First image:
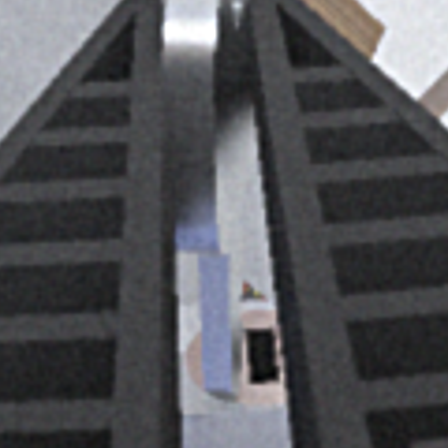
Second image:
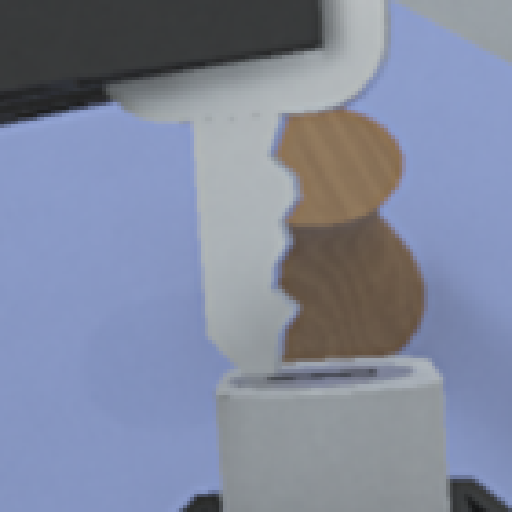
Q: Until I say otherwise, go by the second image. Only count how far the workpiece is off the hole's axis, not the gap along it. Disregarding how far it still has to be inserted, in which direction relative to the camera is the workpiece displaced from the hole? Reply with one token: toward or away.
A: away

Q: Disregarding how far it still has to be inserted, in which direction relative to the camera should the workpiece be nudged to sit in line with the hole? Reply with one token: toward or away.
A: toward

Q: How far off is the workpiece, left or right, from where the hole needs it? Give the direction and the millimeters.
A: 4 mm left

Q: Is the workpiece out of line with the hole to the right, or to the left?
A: left
